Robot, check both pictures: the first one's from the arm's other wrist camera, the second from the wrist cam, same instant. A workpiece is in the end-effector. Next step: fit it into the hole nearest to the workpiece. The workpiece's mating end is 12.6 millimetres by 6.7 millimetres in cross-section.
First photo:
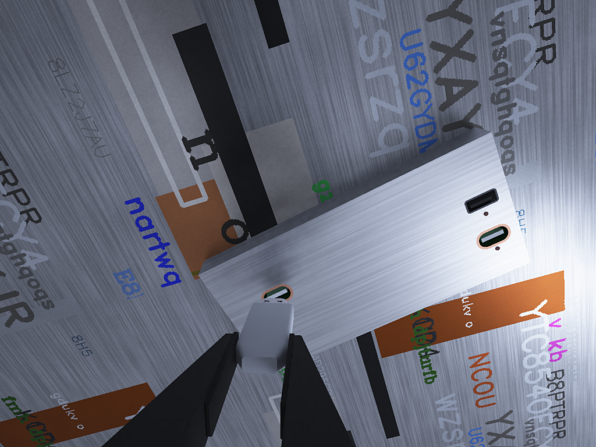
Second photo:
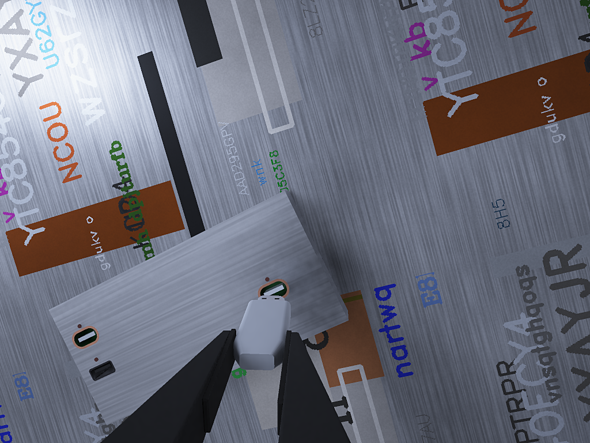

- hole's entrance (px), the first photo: [277, 295]
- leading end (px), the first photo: [274, 304]
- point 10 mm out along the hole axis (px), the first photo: [276, 308]
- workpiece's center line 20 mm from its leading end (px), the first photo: [268, 328]
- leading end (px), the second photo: [271, 302]
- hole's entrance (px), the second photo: [273, 291]
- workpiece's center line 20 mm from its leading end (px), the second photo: [265, 325]
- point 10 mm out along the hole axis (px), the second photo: [269, 297]
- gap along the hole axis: 10 mm
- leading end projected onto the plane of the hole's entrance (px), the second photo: [275, 295]
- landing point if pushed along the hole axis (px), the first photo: [274, 292]
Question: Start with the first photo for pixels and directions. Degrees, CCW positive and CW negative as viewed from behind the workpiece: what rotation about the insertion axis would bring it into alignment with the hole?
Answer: 27°
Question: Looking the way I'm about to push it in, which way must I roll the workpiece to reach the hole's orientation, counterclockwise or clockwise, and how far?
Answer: Counterclockwise, 27°.
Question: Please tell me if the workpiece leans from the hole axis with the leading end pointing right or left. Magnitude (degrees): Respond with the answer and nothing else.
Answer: 5° right
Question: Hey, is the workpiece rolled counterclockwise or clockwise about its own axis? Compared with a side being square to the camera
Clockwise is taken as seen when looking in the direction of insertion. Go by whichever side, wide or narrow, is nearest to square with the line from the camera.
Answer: counterclockwise
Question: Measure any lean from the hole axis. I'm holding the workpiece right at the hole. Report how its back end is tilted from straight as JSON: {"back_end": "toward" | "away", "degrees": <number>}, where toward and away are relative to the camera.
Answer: {"back_end": "toward", "degrees": 8}
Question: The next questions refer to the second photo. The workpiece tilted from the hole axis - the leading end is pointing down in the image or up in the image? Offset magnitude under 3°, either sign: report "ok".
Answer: up
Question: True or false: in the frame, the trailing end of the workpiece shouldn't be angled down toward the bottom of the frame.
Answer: True
